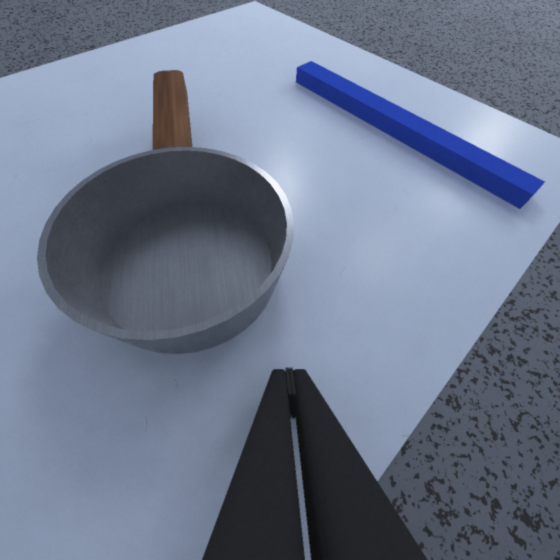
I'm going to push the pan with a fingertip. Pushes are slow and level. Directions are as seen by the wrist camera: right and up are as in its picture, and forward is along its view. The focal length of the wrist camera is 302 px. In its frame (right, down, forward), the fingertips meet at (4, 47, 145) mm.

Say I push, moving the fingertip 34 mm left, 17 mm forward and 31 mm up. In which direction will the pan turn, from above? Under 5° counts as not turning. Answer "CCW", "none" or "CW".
none

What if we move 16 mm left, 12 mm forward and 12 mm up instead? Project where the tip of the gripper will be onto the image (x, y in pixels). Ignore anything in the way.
(256, 347)
